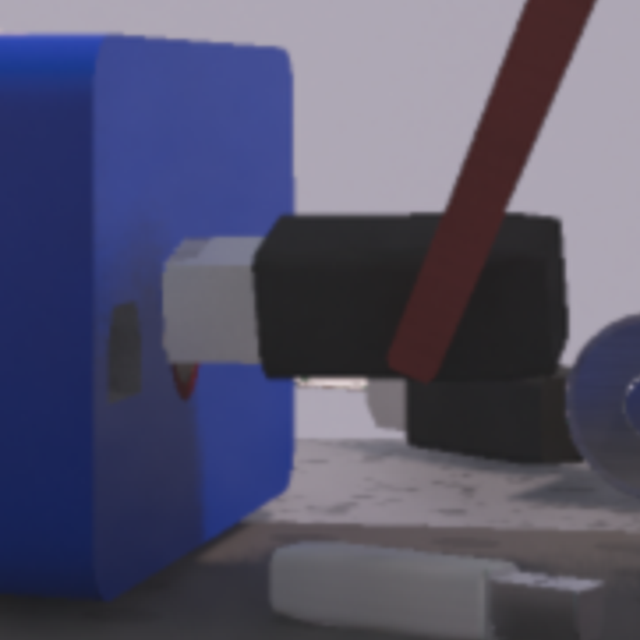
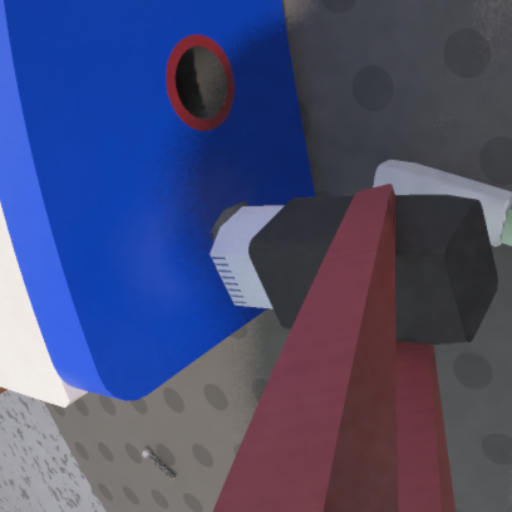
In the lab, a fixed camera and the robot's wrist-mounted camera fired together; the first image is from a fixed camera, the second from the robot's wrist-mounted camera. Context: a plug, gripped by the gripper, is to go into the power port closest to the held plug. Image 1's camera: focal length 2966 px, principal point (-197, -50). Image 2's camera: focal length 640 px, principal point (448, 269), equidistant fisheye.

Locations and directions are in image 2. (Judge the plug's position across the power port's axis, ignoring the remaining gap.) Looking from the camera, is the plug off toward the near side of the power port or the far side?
Near side
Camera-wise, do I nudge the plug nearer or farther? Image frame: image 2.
farther
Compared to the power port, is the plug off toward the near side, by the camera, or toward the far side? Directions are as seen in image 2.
Toward the near side, 7 mm.
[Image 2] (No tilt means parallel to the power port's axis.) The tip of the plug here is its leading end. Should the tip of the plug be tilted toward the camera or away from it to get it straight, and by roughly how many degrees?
Toward the camera, 1.5°
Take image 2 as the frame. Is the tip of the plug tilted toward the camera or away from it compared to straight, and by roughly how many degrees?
Away from the camera, 1.5°
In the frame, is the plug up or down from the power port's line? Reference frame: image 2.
It's down from the line in the frame.
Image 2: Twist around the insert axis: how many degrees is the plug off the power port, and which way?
14.8°, counterclockwise
